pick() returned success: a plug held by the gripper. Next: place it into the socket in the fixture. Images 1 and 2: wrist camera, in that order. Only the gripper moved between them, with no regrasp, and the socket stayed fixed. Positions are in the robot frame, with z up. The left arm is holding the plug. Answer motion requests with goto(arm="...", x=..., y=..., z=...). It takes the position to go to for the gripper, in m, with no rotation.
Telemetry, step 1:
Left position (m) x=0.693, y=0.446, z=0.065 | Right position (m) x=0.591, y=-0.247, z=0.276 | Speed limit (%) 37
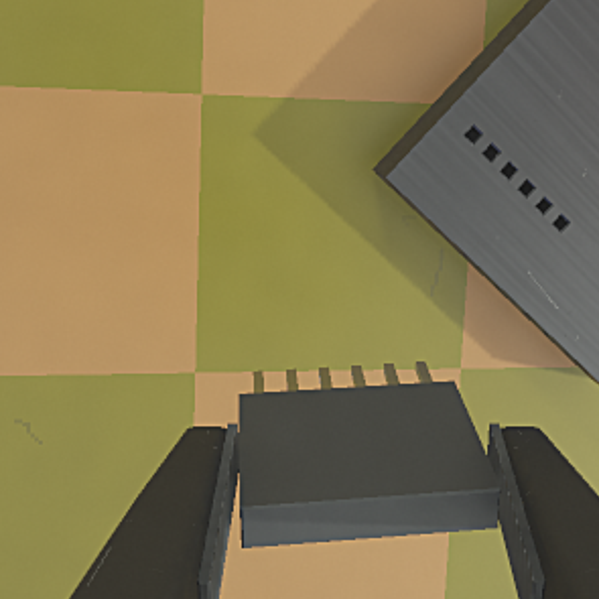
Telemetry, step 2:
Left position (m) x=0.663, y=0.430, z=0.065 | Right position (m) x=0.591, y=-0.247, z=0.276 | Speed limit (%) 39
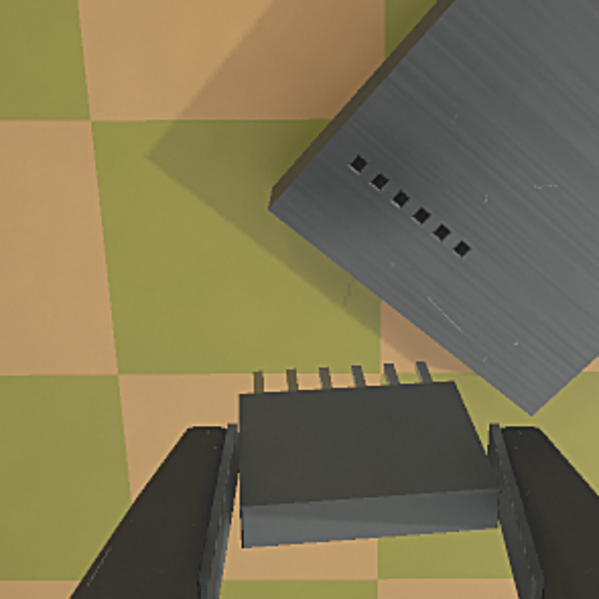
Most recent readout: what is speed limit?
39%

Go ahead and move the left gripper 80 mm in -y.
goto(arm="left", x=0.663, y=0.350, z=0.065)
